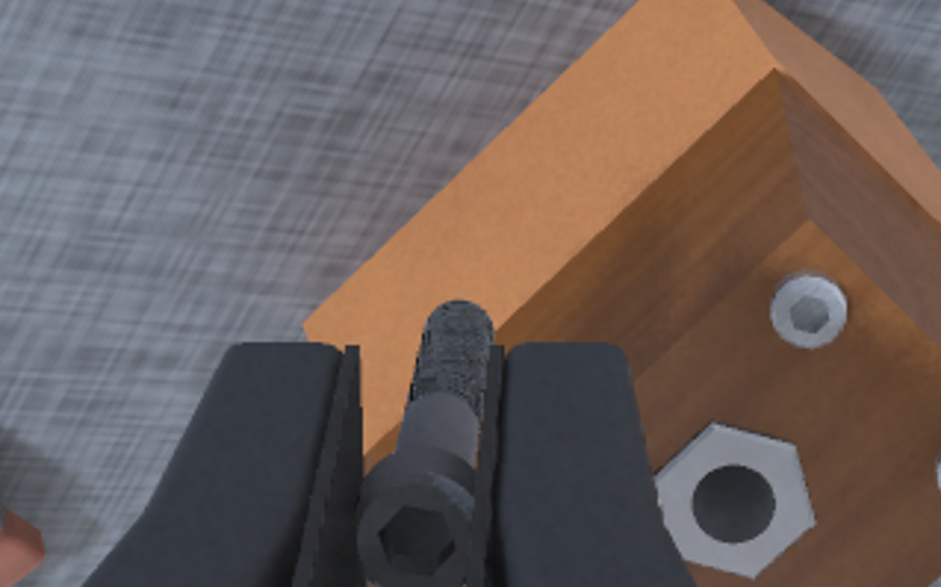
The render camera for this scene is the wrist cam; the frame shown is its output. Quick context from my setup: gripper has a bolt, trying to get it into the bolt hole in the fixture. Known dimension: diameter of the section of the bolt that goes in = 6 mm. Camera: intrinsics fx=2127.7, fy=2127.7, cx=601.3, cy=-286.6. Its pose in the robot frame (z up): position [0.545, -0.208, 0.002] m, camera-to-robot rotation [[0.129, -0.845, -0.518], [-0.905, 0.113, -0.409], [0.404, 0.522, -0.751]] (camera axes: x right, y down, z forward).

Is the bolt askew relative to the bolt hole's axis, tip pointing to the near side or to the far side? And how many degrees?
Far side, 0.6°
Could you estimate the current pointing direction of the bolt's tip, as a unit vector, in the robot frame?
[-0.41, -0.43, -0.80]
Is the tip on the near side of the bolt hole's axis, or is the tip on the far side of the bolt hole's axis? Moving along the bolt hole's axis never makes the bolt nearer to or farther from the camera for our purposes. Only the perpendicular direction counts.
Near side
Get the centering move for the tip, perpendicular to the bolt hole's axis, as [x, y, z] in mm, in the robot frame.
[-13.8, -19.8, 17.4]
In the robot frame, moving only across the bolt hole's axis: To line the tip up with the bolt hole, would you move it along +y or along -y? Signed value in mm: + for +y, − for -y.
-19.8
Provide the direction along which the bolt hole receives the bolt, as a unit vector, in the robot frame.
[-0.40, -0.43, -0.81]
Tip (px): (459, 332)
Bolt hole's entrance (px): (733, 504)
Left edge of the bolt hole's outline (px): (691, 503)
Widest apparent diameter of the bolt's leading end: 70 px
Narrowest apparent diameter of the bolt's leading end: 66 px
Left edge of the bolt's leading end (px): (424, 331)
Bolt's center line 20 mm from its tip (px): (437, 443)
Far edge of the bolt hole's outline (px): (732, 543)
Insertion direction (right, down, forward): [0.01, -0.13, 0.99]
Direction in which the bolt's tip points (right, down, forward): [0.02, -0.12, 0.99]
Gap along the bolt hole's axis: 6.9 mm
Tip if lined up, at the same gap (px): (737, 545)
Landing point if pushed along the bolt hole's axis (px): (465, 298)
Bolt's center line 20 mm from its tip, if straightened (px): (438, 446)
